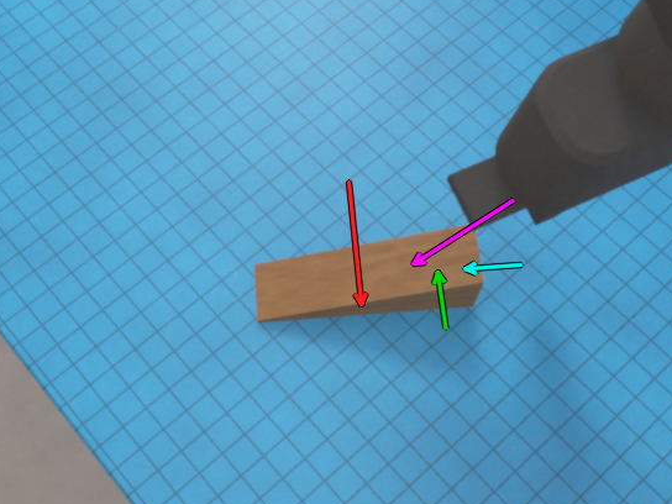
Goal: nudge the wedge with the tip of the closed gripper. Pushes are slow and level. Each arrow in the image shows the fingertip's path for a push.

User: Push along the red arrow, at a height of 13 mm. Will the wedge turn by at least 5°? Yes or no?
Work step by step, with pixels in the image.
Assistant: The push goes from [348, 182] to [361, 304].
In the image, it goes mostly down.
The center of mass is at [393, 276].
The push's line passes left of the center of mass.
Pushing down, left of the center of mass, turns it counterclockwise.
Answer: Yes
